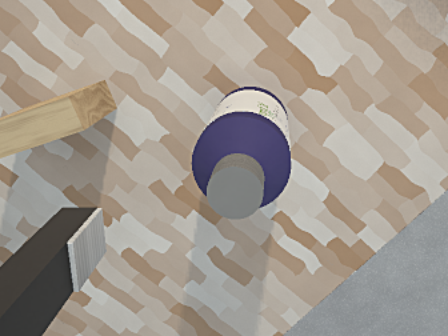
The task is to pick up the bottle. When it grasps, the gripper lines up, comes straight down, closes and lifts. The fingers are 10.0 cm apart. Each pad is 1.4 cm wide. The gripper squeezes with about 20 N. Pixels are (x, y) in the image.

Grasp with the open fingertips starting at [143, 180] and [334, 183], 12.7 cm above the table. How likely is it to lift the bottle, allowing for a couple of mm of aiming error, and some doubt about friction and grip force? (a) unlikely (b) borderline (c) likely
c
